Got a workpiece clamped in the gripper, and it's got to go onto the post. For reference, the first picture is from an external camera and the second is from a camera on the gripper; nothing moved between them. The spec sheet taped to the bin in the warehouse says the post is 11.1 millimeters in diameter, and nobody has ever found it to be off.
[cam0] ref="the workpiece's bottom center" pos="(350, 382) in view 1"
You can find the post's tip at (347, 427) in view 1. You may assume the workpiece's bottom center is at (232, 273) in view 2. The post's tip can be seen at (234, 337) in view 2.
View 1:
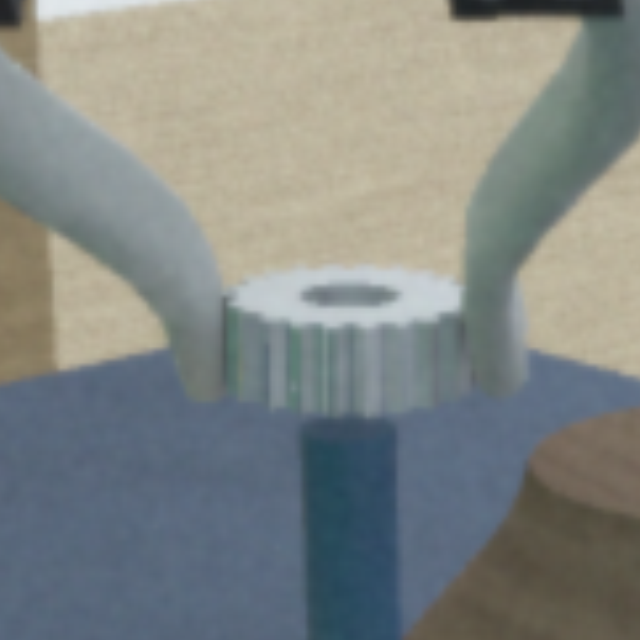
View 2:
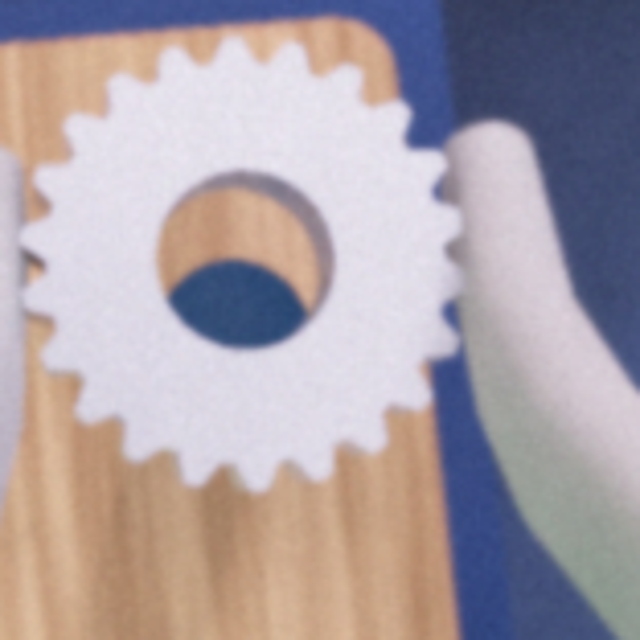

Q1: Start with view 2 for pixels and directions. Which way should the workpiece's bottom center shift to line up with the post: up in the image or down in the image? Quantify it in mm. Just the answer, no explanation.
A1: 4.1 mm down

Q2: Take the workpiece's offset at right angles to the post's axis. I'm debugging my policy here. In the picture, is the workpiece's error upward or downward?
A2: Upward
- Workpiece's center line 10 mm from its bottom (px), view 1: (349, 298)
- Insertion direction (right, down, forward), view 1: [-0.01, 0.95, 0.30]
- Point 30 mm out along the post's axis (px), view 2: (262, 304)
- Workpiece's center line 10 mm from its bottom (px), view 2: (244, 259)
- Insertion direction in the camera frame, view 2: [0.04, 0.22, 0.97]
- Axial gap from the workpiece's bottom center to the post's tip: 4.3 mm
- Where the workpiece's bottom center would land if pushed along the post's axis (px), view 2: (229, 279)
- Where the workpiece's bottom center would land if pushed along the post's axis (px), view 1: (351, 418)

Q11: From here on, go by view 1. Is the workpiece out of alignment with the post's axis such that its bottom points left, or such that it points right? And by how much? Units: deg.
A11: 1 degree left

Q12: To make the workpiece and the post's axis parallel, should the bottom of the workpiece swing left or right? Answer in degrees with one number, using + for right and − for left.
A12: 1
